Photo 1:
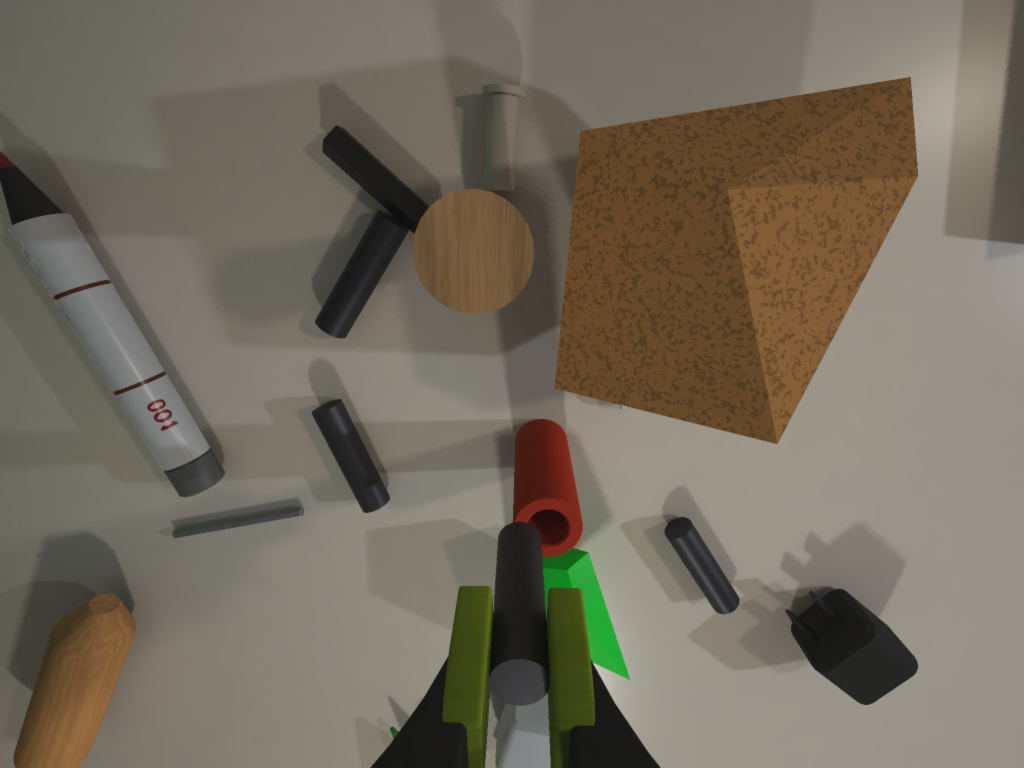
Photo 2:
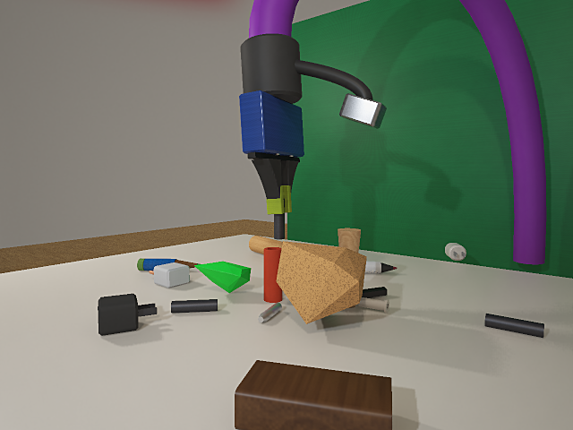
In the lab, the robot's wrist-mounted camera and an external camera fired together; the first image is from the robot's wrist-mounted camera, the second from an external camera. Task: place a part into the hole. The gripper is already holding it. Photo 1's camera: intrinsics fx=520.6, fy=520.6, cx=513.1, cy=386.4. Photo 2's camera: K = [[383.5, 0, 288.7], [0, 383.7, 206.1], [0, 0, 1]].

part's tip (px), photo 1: [519, 540]
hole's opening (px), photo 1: [547, 528]
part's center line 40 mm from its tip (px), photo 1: [519, 659]
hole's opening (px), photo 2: [273, 248]
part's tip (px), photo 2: [279, 238]
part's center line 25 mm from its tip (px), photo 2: [279, 216]
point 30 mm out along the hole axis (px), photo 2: [273, 221]
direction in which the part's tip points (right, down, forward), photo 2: [-0.01, 1.00, 0.08]
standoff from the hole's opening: 10.4 mm
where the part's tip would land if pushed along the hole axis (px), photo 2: [279, 247]
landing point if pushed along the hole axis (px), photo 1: [519, 518]

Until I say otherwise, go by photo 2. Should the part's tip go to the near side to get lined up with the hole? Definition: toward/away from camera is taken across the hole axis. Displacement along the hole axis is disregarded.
yes

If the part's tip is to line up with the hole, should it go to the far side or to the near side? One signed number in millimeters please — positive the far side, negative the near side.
-6.0

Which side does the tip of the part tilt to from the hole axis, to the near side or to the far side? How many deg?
0°
